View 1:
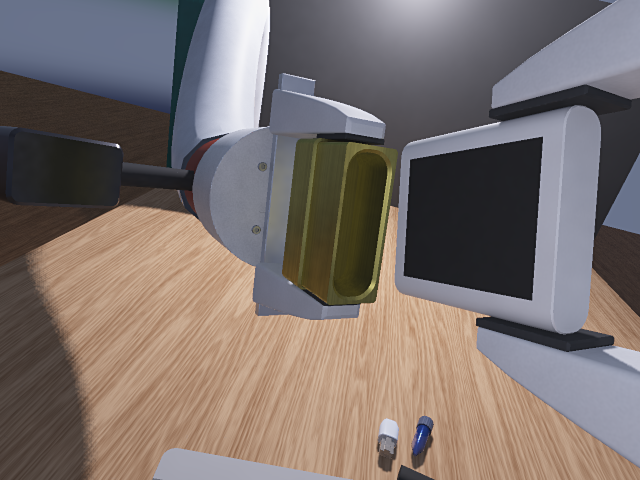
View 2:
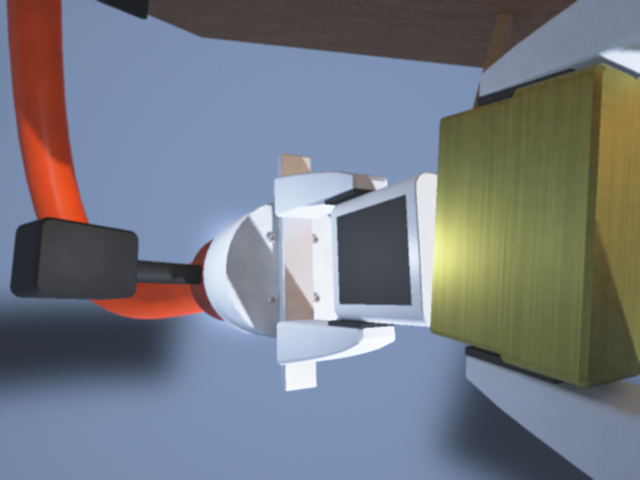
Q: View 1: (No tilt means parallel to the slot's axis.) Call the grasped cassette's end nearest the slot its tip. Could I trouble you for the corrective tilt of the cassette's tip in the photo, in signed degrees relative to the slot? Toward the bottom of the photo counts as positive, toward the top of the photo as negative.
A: -9°
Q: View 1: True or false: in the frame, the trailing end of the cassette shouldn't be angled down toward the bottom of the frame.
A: False
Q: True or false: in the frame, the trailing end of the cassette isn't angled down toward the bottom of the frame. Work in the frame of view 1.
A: True
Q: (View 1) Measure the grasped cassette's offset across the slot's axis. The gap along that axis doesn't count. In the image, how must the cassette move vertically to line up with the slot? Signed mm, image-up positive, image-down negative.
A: -7.9 mm
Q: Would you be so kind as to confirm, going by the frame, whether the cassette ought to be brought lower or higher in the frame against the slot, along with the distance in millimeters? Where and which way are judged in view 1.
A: Lower, 7.9 mm
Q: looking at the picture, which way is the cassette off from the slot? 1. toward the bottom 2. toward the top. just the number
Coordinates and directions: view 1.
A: 2
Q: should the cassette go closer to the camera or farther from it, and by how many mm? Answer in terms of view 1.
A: closer to the camera, 6.6 mm
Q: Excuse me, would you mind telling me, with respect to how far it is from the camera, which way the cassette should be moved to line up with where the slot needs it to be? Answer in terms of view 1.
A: Nearer the camera
